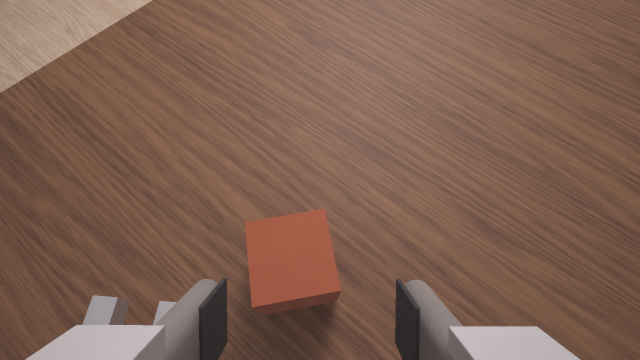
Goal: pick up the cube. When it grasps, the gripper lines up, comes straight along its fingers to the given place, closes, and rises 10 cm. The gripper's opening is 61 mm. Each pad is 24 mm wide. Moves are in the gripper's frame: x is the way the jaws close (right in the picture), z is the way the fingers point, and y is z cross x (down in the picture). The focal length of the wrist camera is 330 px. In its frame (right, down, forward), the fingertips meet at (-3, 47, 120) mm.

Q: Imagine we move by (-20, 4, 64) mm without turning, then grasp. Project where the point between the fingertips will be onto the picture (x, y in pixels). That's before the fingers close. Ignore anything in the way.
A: (278, 265)

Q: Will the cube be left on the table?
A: Yes.
